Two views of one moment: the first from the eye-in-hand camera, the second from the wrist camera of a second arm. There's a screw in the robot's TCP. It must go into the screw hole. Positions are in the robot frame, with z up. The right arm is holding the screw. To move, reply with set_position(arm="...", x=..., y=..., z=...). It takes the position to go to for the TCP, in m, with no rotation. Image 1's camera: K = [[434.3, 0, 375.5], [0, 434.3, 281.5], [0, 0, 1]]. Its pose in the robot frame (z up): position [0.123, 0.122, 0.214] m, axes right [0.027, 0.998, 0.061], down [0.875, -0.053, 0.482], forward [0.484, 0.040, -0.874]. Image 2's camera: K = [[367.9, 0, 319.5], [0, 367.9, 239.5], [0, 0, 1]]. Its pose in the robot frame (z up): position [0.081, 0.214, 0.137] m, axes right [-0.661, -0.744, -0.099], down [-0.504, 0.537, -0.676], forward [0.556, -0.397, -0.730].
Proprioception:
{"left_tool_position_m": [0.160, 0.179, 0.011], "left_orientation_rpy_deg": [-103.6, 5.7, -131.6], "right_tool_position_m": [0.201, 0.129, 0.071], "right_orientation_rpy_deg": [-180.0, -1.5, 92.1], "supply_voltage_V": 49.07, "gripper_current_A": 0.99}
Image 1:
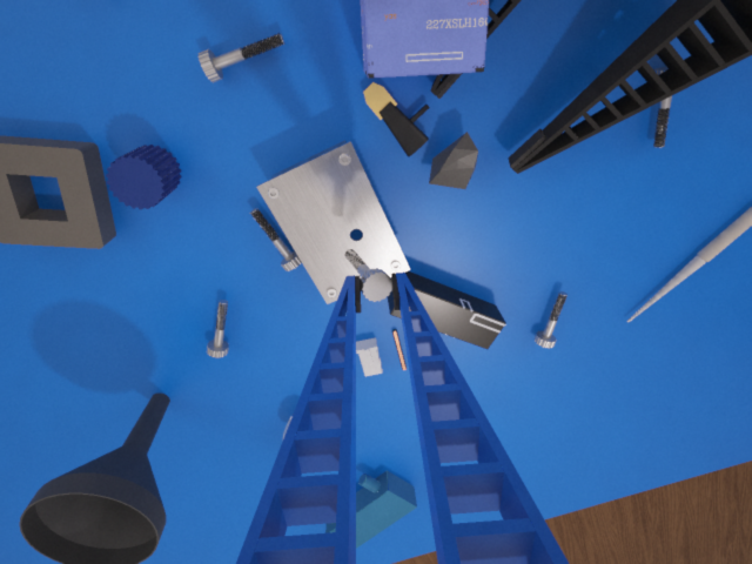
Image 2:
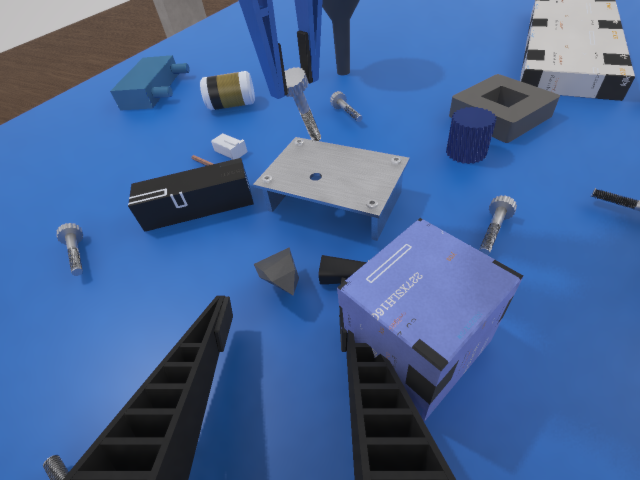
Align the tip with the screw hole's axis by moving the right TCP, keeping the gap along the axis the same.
set_position(arm="right", x=0.201, y=0.132, z=0.071)
